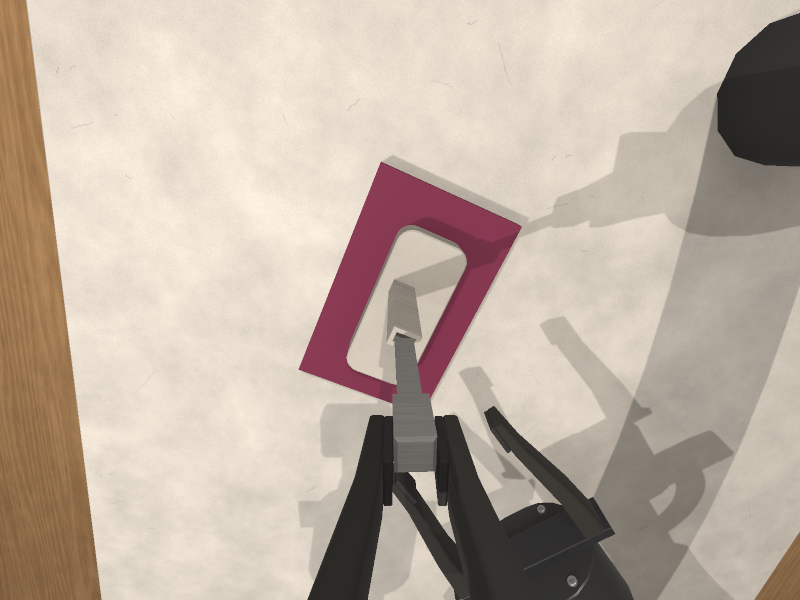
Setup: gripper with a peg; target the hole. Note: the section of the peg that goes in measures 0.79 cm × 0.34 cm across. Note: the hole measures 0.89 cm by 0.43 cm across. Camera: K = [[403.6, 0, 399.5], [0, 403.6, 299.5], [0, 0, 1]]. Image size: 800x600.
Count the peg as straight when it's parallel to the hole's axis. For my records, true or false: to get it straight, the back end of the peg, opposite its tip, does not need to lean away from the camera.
False
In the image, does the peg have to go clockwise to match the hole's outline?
Yes.
